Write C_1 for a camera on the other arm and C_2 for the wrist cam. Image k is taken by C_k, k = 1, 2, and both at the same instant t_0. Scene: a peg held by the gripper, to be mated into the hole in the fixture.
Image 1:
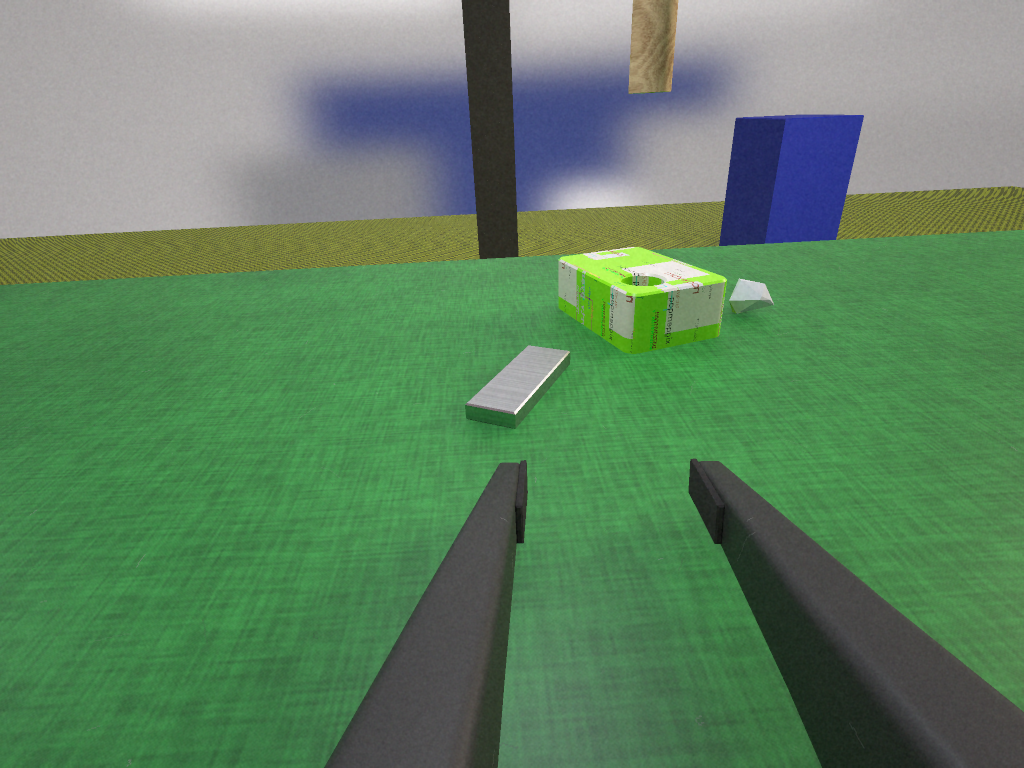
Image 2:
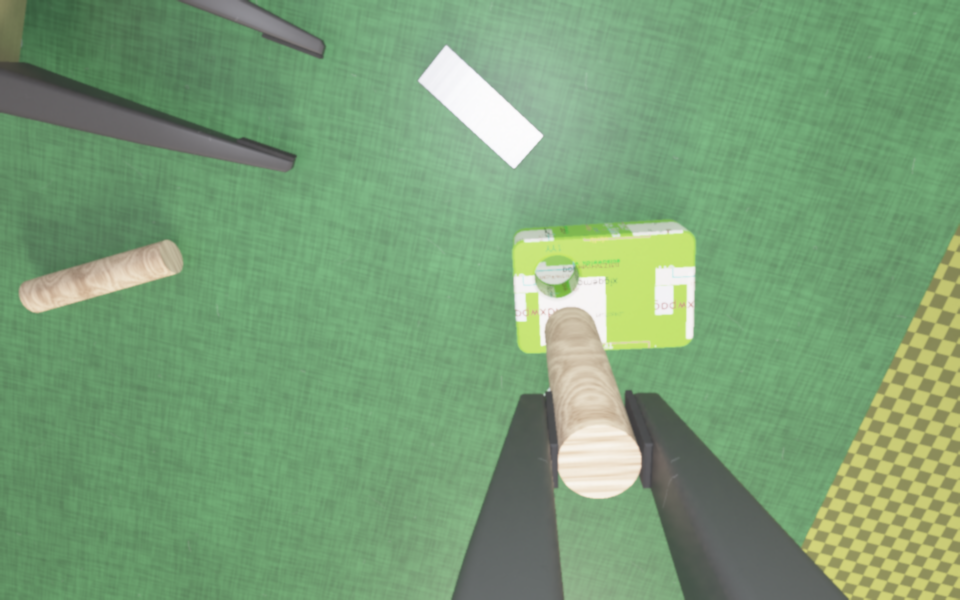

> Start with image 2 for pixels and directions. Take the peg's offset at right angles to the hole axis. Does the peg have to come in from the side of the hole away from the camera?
No
